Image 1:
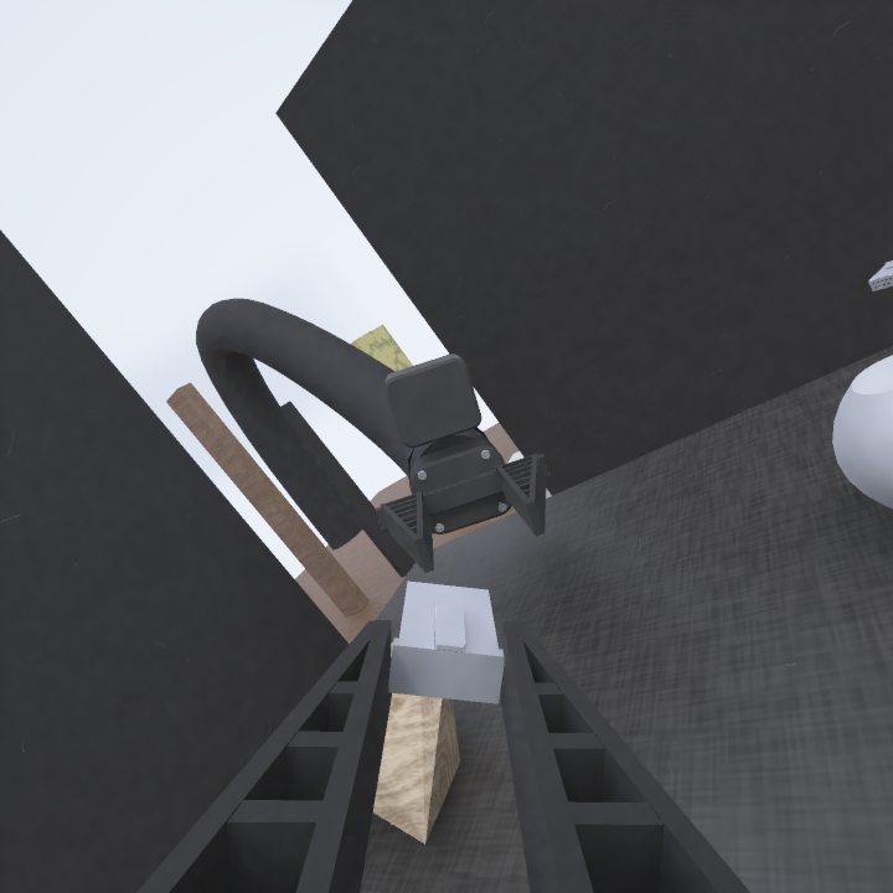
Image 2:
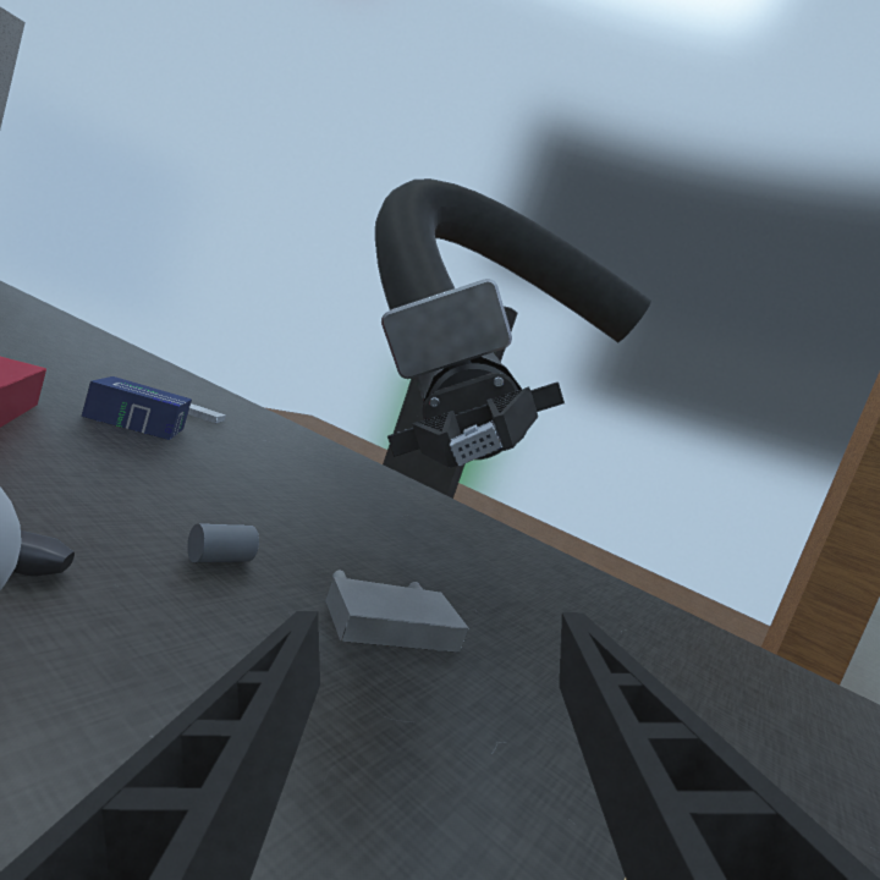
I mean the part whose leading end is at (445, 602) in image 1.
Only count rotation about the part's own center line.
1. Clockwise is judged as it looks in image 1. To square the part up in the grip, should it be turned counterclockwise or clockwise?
Counterclockwise
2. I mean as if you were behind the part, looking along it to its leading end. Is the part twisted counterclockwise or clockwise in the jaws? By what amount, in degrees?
Clockwise, 7 degrees
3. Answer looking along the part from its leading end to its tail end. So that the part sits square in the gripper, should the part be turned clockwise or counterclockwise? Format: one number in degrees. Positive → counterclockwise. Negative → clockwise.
-7
